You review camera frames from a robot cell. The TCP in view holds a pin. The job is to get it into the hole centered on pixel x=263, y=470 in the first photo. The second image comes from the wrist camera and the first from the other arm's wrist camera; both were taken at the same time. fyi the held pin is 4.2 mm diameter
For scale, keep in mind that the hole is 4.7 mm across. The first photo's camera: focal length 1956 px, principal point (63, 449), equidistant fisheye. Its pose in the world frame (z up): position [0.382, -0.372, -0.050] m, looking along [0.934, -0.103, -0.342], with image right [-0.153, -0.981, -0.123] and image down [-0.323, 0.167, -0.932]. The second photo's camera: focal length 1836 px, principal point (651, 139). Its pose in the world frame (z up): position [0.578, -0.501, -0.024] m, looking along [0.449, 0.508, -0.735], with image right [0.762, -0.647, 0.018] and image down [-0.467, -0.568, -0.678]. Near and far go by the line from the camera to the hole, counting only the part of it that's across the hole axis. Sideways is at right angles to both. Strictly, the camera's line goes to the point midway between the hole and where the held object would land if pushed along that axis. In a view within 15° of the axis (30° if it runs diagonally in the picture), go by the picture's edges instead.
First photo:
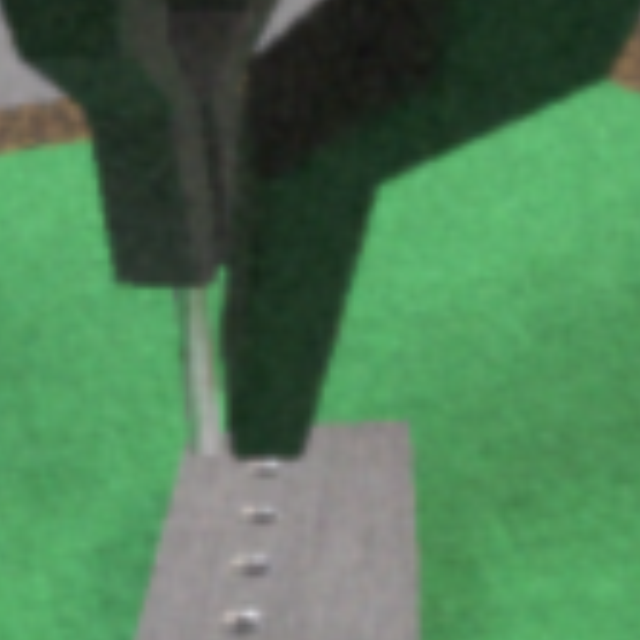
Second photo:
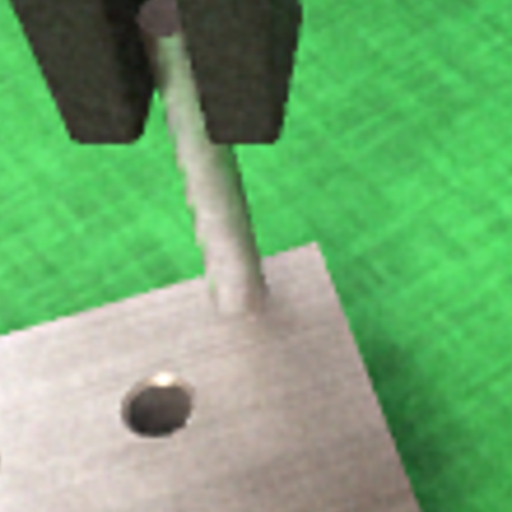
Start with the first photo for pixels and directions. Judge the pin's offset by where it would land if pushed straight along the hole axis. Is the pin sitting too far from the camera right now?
Yes

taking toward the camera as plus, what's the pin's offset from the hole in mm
-8.9 mm
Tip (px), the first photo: (205, 449)
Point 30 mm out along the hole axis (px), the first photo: (240, 235)
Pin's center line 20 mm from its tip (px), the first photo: (191, 299)
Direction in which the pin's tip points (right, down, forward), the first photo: [0.11, 0.93, 0.35]
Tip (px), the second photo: (240, 292)
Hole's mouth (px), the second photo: (158, 406)
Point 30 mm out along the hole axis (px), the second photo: (71, 128)
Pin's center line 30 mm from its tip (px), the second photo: (170, 15)
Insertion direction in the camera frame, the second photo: [-0.02, 0.68, 0.74]
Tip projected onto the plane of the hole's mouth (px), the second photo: (240, 294)
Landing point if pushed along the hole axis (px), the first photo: (205, 450)

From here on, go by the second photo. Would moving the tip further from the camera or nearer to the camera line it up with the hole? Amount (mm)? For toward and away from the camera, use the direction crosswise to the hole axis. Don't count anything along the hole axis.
Nearer, 8.1 mm

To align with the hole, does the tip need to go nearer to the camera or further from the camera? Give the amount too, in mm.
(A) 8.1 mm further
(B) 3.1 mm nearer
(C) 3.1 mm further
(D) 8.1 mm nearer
D
